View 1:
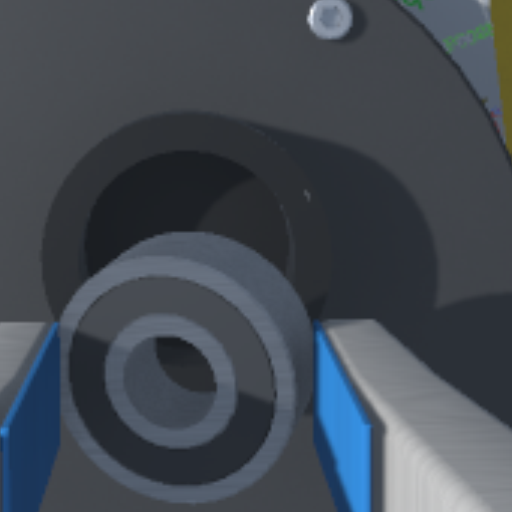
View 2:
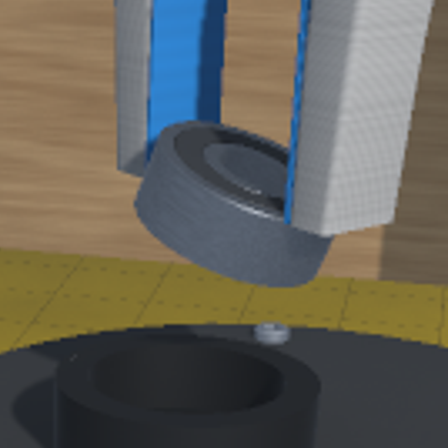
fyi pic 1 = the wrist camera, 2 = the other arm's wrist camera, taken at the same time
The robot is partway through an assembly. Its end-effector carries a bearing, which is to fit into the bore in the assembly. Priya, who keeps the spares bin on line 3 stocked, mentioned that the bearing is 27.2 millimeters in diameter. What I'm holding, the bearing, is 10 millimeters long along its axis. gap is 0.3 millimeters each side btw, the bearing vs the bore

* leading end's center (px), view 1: (198, 348)
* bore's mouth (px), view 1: (187, 258)
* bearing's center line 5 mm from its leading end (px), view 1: (184, 365)
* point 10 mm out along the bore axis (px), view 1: (187, 272)
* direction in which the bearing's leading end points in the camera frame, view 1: [0.30, -0.15, 0.94]
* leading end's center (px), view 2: (227, 233)
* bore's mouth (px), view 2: (187, 377)
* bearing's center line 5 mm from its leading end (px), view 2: (240, 201)
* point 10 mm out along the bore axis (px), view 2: (190, 309)
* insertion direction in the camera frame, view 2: [-0.02, 0.90, 0.44]
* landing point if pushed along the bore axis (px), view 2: (218, 365)
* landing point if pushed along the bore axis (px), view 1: (196, 313)
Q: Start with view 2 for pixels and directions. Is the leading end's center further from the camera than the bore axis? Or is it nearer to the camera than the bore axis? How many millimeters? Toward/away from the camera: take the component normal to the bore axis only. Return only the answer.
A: 5.6 mm further
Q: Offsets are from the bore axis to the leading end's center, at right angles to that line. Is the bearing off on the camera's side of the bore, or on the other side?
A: the other side
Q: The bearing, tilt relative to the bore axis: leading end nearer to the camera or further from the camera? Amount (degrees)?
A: 9° further
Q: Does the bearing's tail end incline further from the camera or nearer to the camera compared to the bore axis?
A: nearer
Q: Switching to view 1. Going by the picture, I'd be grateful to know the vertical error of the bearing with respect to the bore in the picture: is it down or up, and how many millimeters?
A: Down, 7.0 mm
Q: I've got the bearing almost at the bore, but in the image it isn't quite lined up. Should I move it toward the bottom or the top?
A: top
